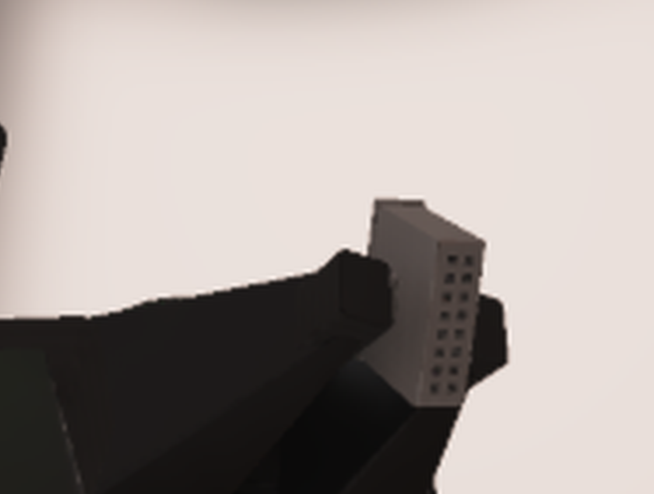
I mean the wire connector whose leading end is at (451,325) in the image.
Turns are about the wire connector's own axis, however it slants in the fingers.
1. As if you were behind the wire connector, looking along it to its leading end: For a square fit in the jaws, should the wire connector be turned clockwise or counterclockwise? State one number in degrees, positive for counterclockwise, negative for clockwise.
16
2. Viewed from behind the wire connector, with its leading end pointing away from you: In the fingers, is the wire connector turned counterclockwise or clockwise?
Clockwise
